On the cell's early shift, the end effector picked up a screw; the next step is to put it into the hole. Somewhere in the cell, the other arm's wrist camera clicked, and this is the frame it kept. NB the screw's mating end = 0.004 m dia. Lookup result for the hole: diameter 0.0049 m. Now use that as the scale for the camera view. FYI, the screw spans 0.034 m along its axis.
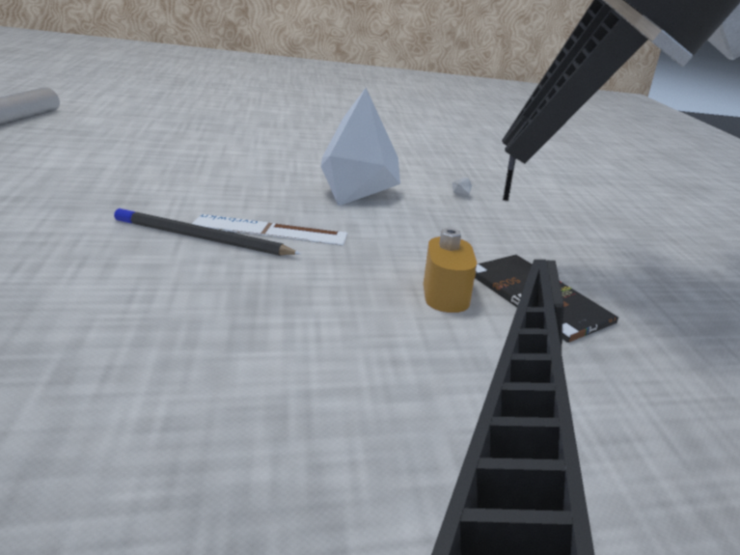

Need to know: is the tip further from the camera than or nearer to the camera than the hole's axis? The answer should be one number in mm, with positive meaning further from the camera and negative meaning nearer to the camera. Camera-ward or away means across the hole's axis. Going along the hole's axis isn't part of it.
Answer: 36
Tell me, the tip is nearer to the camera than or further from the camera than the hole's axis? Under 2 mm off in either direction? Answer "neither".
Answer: Further
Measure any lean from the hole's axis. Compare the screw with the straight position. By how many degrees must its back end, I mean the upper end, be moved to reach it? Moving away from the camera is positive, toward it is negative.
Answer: -10°
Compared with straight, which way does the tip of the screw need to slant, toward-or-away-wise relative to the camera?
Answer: Away from the camera
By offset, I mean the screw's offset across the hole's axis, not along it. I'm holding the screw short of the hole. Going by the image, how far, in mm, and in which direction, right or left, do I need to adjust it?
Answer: 26 mm, left
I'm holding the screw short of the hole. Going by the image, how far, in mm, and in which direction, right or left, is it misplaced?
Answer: 26 mm, right
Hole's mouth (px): (451, 231)
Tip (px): (505, 200)
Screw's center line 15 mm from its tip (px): (509, 174)
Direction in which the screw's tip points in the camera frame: [-0.15, 0.95, 0.26]
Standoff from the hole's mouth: 8 mm
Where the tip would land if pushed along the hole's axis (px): (502, 214)
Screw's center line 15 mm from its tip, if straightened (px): (510, 175)
